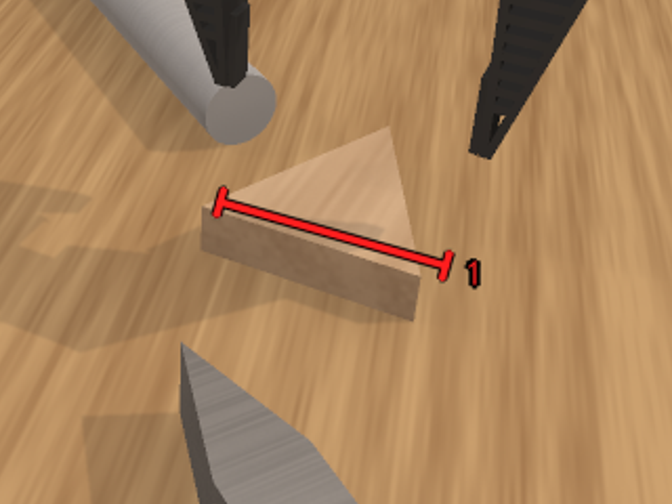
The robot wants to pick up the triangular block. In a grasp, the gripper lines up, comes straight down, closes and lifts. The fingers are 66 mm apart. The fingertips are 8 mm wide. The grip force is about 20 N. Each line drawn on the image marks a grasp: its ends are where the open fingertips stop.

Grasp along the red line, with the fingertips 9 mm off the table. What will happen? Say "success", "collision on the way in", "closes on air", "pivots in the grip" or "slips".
success
